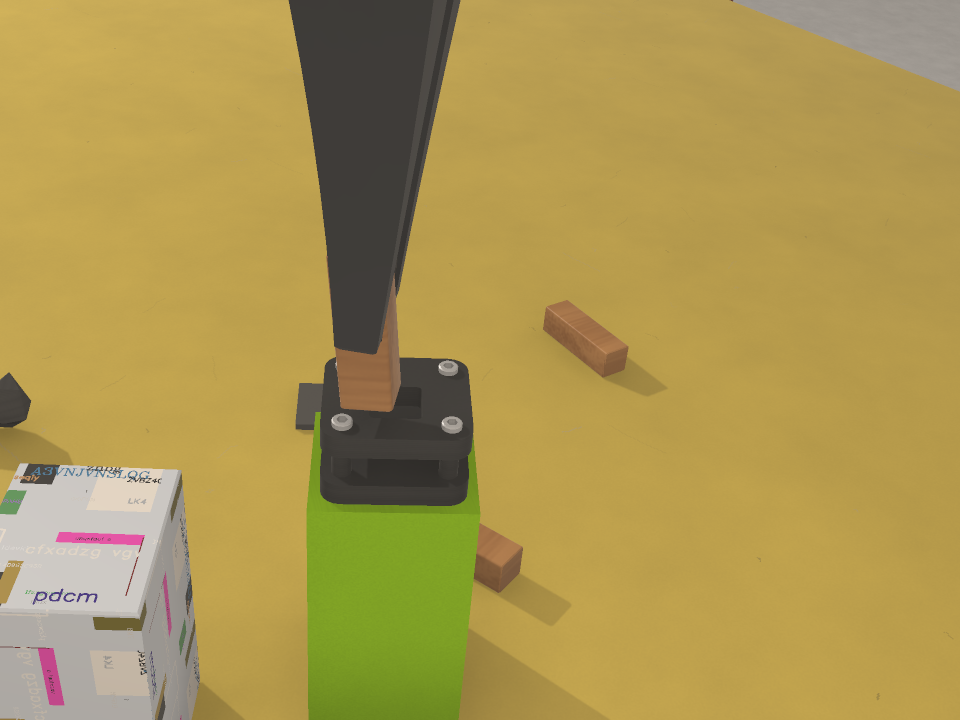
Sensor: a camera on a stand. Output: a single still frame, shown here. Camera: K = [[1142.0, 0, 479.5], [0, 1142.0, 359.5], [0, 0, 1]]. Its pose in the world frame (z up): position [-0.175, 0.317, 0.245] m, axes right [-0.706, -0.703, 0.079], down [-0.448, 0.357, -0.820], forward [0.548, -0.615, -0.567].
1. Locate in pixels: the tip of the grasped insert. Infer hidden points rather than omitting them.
(371, 395)
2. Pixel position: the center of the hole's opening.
(395, 402)
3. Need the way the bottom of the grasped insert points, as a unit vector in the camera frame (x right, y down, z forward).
[0.01, 0.82, 0.57]
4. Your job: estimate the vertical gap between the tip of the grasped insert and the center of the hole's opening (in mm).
6.2 mm
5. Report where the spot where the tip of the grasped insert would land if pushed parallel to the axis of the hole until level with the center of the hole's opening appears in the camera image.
(370, 415)
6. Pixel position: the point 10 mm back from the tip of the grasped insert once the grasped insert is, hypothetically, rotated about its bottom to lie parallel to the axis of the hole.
(372, 362)
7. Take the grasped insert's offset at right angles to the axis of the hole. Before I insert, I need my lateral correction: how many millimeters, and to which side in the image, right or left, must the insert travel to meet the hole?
6.3 mm, right
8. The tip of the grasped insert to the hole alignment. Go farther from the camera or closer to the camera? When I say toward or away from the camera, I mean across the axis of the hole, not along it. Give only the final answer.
farther
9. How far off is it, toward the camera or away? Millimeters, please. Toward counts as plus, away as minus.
+5.9 mm
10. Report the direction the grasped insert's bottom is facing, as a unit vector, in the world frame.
[-0.06, -0.06, -1.00]
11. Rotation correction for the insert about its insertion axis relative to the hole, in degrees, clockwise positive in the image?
-10.5
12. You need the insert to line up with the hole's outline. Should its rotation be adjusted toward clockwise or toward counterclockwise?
It should be adjusted toward counterclockwise.
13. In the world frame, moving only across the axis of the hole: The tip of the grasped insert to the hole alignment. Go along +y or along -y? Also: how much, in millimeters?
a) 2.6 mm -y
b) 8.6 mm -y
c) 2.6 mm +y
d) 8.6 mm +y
b
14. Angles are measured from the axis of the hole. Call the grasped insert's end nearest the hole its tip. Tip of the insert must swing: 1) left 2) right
1
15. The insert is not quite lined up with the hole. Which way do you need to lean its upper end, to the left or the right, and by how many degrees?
To the right, 5.0°
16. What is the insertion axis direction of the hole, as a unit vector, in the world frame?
[0.00, 0.00, -1.00]
